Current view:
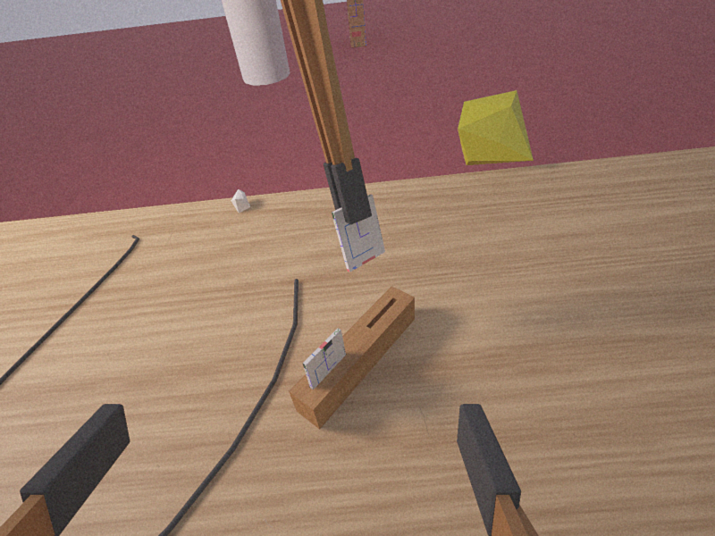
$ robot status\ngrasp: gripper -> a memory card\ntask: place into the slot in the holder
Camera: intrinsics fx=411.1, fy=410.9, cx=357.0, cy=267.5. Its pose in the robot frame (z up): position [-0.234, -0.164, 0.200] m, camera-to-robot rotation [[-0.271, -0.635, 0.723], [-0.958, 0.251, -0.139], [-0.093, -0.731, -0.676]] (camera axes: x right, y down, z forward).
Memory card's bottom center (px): [366, 261]
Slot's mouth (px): [382, 312]
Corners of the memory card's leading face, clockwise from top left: [347, 271], [382, 251], [385, 252], [349, 272]
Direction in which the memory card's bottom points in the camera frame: [0.23, 0.87, 0.44]
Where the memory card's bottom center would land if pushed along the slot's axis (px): [370, 300]
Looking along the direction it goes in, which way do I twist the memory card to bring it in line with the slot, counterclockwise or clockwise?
Twist it 11° counterclockwise.
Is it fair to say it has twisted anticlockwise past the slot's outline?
No
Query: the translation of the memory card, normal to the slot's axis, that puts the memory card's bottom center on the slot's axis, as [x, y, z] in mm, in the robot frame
[-10.9, -3.0, 0.0]
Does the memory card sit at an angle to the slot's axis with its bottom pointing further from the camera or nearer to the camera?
Nearer
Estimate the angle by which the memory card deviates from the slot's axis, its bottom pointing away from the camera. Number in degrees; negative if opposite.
-16
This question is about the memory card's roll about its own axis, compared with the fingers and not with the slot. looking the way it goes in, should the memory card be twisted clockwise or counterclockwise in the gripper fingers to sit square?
clockwise
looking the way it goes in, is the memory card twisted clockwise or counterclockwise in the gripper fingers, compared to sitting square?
counterclockwise
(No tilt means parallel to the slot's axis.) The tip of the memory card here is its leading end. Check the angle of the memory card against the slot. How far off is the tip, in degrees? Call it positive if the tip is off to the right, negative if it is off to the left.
+7°
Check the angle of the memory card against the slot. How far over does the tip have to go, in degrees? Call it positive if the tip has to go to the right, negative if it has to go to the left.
-7°
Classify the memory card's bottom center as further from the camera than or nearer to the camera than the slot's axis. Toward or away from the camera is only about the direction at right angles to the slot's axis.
Further
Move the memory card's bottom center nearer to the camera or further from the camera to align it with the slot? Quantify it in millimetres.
Nearer, 9.9 mm
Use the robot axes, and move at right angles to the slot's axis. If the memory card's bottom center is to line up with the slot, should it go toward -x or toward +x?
-x
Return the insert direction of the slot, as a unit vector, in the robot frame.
[0.00, 0.00, -1.00]
